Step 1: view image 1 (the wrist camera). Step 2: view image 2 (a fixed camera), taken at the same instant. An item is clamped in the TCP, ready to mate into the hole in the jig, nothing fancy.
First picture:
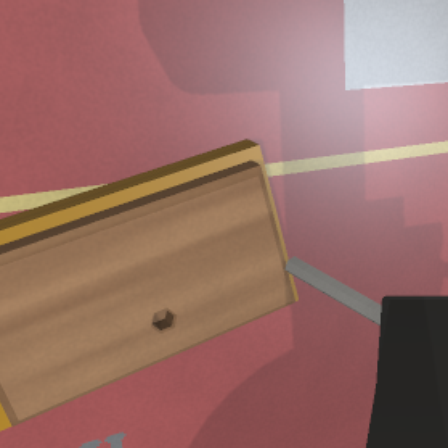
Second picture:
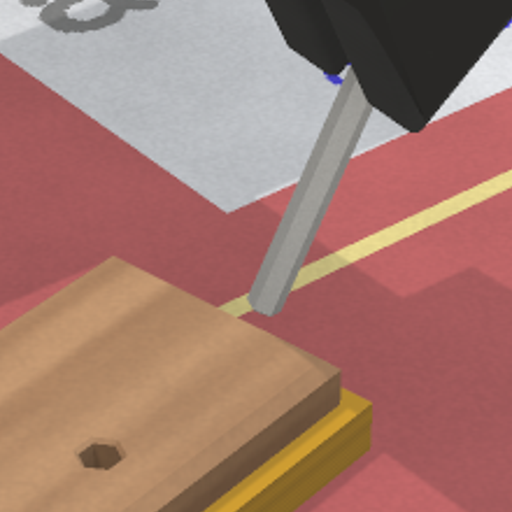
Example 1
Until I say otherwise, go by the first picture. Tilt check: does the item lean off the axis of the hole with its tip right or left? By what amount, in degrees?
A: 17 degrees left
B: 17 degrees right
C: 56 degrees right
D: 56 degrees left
A
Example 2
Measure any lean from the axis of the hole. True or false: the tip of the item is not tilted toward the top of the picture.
False
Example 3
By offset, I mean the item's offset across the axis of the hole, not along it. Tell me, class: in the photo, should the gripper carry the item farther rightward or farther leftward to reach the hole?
It should carry it farther leftward.
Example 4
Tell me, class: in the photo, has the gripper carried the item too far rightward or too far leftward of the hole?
It has carried it too far rightward.
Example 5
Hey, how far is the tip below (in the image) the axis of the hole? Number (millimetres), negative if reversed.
-6
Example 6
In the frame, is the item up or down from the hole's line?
It's up from the line in the frame.
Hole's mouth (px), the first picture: (164, 320)
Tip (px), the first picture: (291, 264)
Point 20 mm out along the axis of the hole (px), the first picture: (200, 364)
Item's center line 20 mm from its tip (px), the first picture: (364, 306)
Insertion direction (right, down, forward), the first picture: [-0.57, -0.33, 0.76]
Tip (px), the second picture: (262, 306)
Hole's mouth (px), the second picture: (100, 453)
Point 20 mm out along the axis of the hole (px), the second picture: (93, 282)
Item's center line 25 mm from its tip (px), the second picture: (354, 103)
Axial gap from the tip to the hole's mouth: 2 mm
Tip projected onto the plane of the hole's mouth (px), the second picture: (262, 319)
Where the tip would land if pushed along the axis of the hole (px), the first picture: (287, 261)
